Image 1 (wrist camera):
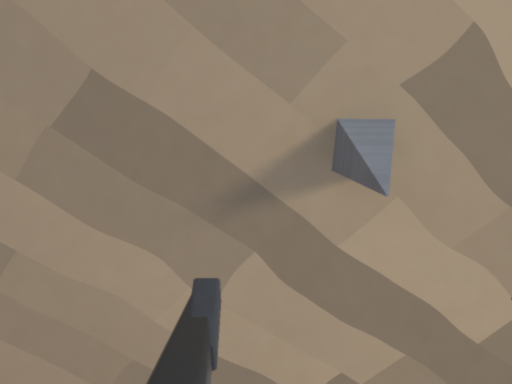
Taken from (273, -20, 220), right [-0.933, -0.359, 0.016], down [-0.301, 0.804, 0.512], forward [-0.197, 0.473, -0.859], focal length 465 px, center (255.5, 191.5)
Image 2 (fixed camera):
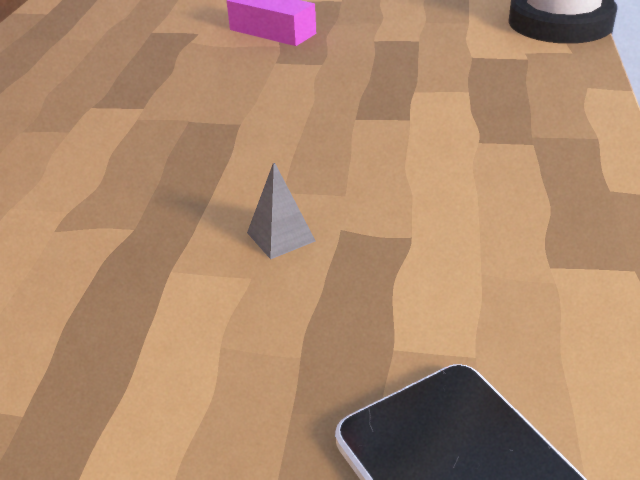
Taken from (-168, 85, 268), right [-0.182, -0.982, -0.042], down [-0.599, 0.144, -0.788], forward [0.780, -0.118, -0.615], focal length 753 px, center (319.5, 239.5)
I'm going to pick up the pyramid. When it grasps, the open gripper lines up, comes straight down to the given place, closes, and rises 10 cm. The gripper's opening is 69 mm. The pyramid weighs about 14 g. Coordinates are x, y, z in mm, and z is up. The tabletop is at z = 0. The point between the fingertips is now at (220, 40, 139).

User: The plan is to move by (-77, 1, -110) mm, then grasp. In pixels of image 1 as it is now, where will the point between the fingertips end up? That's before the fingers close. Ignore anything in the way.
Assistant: (459, 170)

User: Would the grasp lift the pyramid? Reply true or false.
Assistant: false
